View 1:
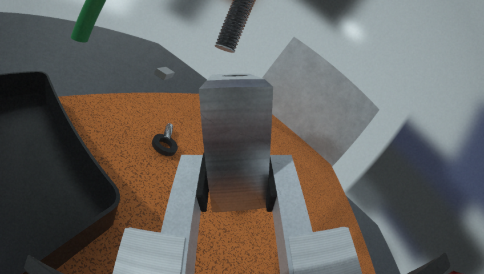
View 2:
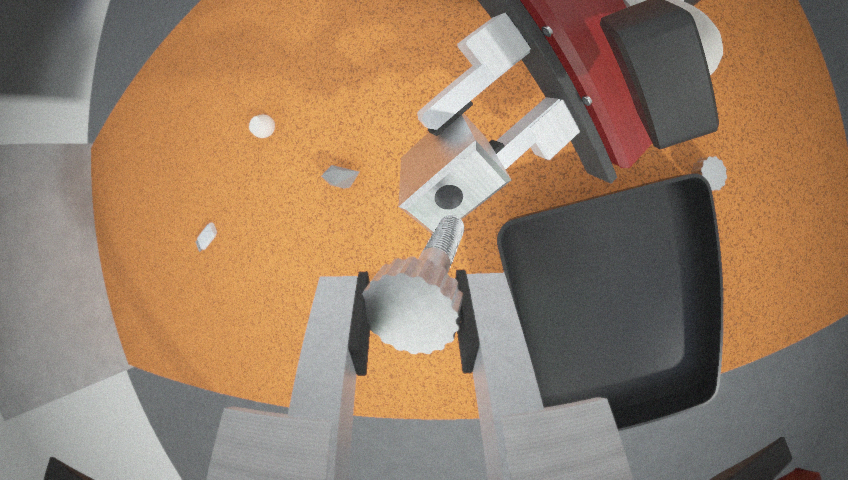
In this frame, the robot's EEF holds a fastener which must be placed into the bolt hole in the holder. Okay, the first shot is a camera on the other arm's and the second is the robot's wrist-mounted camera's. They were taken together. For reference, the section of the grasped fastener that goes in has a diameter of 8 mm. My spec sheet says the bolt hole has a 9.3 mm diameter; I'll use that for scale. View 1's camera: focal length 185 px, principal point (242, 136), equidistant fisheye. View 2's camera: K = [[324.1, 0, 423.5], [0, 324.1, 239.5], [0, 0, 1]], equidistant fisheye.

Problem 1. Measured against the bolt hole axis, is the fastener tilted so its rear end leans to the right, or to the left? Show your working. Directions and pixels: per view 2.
Tip at (451, 226)
30 mm back along its center line: (427, 277)
If it were straight, that would be at (465, 300)
The difference has a component of 32.1 px to the left
At about 4.37 px/mm, that's 32.1 / 4.37 = 7.3 mm
Its rear end leans asin(7.3 / 30) = 14° that way, so its tip points to the right
Answer: Left
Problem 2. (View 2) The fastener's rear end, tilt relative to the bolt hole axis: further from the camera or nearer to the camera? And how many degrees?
Nearer, 16°
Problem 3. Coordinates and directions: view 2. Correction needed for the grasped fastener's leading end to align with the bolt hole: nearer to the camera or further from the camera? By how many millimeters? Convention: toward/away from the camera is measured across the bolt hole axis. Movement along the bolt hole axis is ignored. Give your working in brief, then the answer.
View 2: tip at (451, 226), bolt hole at (448, 197)
View 1: tip at (224, 49), bolt hole at (235, 75)
Let g be the gap along the axis, d the offset away from view 2's camera, and s the offset to the right in view 2
s ≈ -0.9 mm
In view 2 it looks 8.8 mm out along the axis: 0.51 g + 0.86 d + 0.01 s = 8.8
In view 1 it looks 9.7 mm out along the axis: 1.0 g + 0.03 d - 0.05 s = 9.7
Solving: g = 9.5 mm, d = 4.6 mm
Answer: Nearer, 4.6 mm
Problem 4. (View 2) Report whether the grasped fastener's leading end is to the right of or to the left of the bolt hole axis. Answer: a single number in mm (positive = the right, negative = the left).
-0.9
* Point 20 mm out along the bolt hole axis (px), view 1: (234, 19)
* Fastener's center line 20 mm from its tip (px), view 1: (243, 2)
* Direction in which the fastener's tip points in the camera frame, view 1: [-0.34, 0.91, 0.26]
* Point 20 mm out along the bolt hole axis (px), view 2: (456, 234)
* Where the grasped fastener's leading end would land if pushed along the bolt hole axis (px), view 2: (448, 209)
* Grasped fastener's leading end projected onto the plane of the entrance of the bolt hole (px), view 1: (225, 75)
